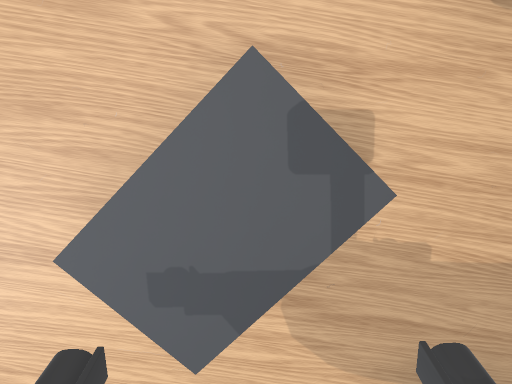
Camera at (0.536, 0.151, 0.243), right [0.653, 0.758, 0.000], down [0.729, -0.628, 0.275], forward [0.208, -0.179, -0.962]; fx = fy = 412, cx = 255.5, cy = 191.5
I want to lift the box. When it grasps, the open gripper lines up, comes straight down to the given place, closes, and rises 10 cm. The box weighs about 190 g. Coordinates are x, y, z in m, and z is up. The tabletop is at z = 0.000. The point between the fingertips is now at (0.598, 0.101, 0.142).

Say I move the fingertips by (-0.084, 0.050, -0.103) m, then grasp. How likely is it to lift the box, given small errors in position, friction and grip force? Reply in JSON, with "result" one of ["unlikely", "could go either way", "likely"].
{"result": "unlikely"}
